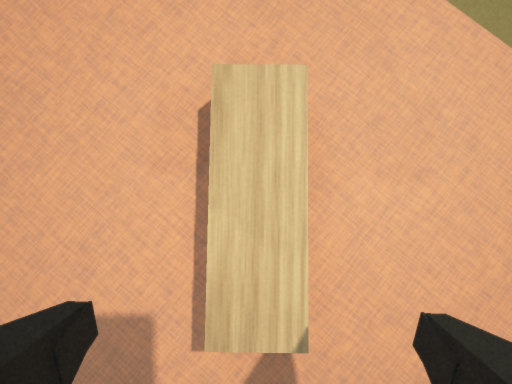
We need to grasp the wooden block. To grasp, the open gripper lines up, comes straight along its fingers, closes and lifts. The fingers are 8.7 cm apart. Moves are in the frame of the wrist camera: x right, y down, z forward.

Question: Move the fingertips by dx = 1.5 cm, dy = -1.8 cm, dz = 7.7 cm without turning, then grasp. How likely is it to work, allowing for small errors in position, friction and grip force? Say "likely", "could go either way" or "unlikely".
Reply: likely
